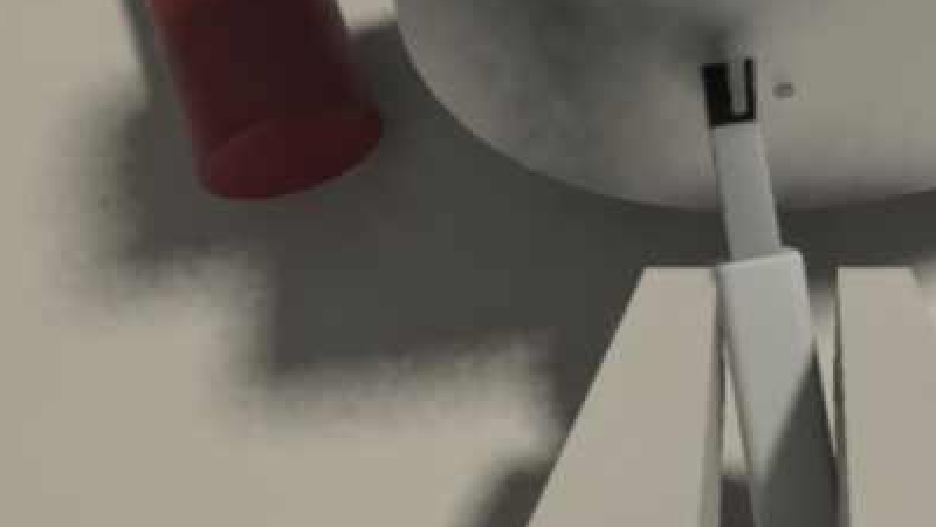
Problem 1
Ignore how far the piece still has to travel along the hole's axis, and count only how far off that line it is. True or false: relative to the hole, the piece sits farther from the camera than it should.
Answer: False

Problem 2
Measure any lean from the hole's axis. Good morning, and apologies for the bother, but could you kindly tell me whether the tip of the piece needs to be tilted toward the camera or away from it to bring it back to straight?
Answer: Away

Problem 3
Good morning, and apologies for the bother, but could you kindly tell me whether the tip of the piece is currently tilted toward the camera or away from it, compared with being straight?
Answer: Toward
